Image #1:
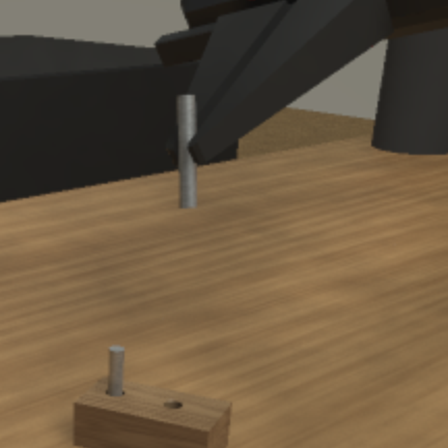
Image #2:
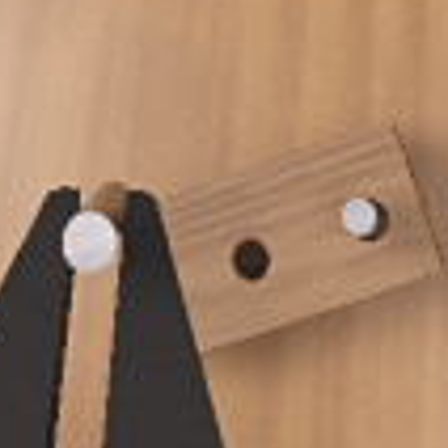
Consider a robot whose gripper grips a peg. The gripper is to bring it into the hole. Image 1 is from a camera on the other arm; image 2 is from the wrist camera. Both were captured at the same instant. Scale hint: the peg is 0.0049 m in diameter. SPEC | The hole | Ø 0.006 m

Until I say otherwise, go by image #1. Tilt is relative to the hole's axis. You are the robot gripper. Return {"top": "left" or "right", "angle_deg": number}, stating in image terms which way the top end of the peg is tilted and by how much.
{"top": "left", "angle_deg": 5}
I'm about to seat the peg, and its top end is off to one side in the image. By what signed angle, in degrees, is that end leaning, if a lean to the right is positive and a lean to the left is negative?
-5°
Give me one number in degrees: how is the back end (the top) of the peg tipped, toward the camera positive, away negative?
-14°
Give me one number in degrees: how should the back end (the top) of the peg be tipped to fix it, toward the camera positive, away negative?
+14°
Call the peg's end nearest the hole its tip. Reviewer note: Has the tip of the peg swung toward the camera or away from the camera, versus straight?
The tip has swung 14° toward the camera.
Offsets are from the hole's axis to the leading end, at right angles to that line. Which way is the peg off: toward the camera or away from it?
Toward the camera, 7.2 mm.
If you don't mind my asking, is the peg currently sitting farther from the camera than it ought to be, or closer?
closer
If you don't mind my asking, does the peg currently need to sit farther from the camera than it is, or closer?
farther
